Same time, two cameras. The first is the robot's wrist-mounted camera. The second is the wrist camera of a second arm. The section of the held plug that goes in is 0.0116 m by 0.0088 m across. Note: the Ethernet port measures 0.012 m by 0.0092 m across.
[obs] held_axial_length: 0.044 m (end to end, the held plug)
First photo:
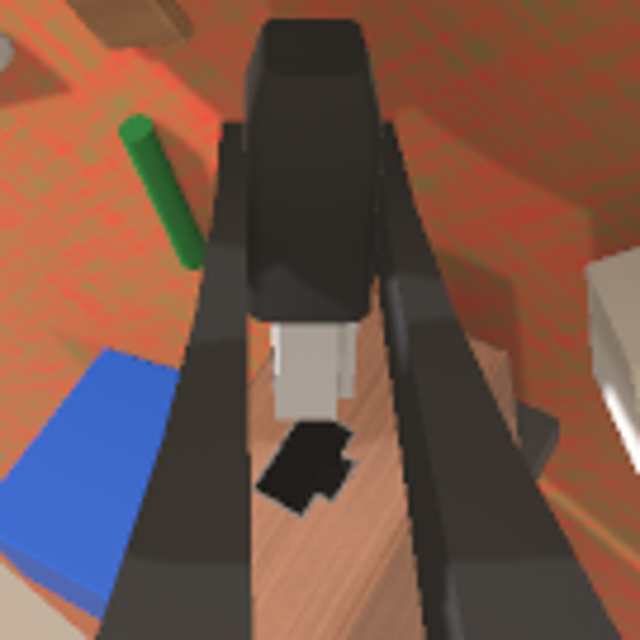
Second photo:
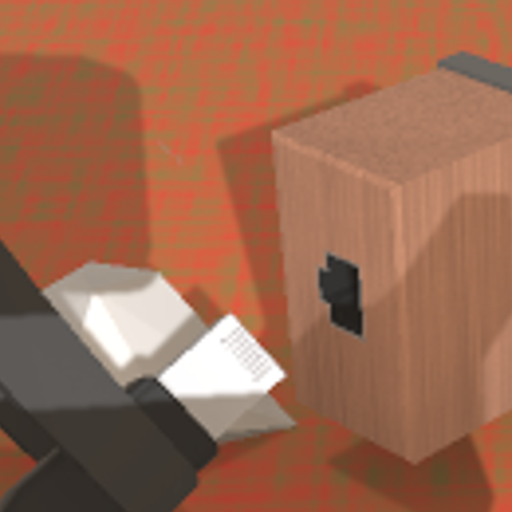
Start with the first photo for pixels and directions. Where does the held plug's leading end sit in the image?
(302, 383)
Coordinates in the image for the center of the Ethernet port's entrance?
(304, 460)
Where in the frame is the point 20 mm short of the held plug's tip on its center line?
(307, 243)
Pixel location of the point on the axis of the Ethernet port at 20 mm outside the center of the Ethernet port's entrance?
(274, 378)
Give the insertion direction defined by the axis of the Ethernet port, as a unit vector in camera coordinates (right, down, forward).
[0.21, 0.70, 0.68]
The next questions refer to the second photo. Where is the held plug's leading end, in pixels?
(251, 346)
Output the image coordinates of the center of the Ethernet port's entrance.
(345, 295)
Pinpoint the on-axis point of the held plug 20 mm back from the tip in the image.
(149, 439)
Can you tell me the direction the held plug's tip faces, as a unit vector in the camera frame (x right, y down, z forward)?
[0.60, -0.66, 0.45]
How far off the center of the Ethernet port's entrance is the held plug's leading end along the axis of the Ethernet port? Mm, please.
16 mm
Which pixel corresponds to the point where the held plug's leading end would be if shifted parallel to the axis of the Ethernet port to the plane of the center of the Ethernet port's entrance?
(338, 305)
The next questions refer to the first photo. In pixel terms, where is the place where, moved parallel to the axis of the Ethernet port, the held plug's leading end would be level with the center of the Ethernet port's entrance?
(325, 450)
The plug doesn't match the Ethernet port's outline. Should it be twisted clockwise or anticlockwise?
clockwise
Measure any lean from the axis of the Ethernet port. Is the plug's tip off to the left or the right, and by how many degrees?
The left, 16°
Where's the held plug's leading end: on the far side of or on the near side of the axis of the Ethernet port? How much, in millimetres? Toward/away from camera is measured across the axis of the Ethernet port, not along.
0 mm
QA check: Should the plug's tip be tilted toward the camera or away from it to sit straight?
The tip should be tilted 13° away from the camera.
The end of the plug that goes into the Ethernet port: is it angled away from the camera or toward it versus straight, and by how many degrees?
Toward the camera, 13°
